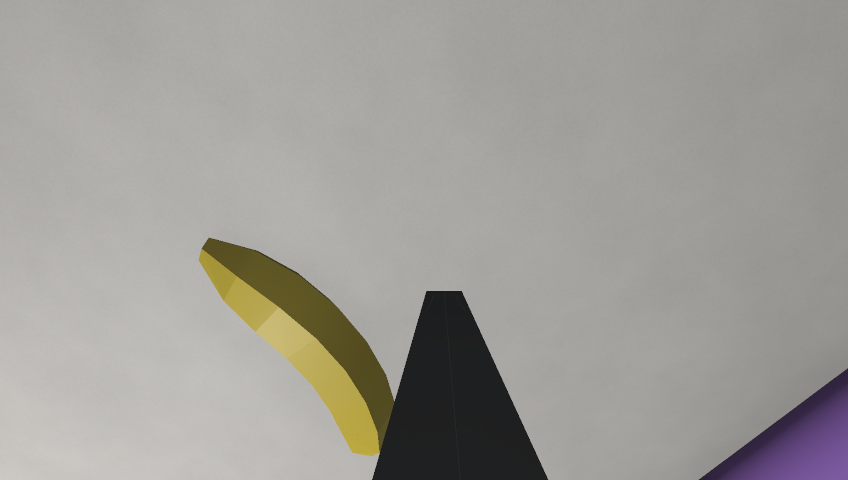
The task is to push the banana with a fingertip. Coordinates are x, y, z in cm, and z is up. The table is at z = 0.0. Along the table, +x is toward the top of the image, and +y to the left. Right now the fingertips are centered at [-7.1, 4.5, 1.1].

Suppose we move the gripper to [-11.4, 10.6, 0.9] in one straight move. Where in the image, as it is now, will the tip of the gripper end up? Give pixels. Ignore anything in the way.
[289, 385]

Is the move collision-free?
No
